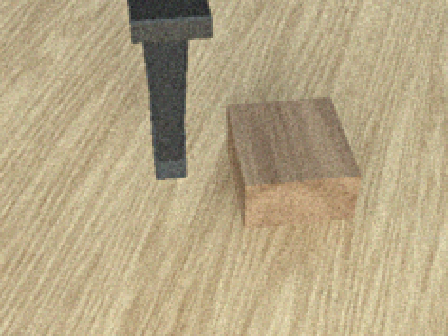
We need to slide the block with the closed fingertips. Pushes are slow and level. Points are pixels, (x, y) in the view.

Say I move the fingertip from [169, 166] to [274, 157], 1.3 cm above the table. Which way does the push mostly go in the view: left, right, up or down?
right

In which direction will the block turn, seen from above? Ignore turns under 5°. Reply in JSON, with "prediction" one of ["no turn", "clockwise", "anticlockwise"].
{"prediction": "no turn"}
